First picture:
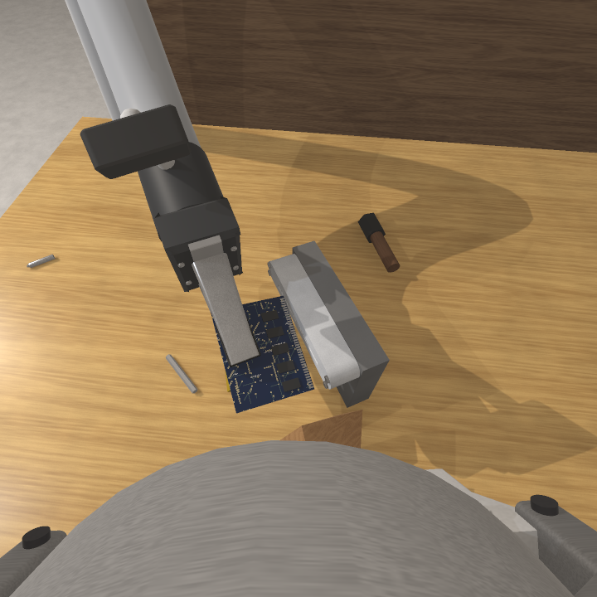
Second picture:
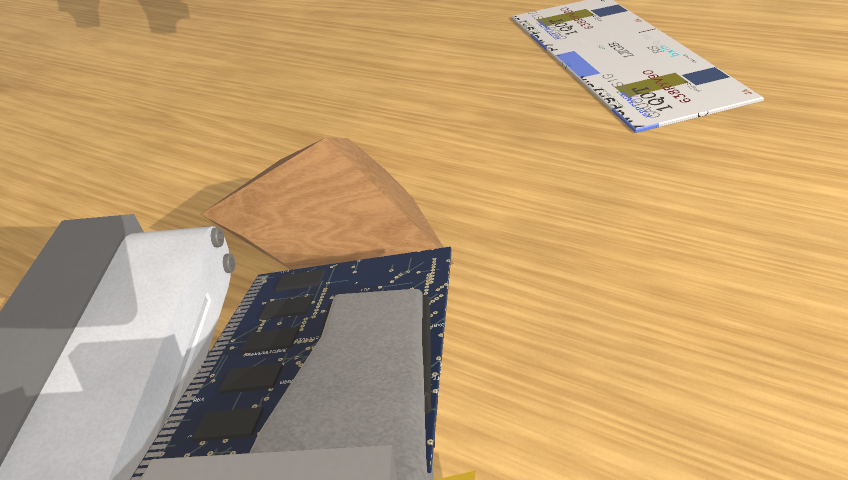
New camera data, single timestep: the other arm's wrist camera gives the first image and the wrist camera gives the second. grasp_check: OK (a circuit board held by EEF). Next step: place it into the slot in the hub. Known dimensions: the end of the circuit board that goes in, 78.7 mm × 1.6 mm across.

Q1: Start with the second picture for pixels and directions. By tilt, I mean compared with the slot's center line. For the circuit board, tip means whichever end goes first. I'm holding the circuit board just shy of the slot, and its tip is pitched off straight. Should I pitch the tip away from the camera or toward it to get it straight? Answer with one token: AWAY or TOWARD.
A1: TOWARD
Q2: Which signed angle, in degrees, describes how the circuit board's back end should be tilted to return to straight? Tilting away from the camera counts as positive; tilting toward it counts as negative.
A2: +8°
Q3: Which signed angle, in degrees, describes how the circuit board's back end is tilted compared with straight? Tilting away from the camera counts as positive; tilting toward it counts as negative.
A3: -8°
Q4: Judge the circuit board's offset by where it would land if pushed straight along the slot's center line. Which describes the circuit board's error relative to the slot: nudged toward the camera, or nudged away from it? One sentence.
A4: It's nudged away from the camera.
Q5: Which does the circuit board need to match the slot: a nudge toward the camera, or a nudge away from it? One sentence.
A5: It needs a nudge toward the camera.
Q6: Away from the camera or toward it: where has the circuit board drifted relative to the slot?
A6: Away from it
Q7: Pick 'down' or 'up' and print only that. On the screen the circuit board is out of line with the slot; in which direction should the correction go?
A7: down
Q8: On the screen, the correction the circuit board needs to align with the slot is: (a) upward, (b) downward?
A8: (b) downward
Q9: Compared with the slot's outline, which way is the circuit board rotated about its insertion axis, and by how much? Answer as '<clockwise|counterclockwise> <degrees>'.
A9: clockwise 14
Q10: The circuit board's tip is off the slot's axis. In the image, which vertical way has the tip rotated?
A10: Down
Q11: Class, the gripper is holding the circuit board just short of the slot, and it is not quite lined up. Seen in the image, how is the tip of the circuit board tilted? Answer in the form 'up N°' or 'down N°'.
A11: down 2°
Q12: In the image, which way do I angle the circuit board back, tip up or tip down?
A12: Tip up
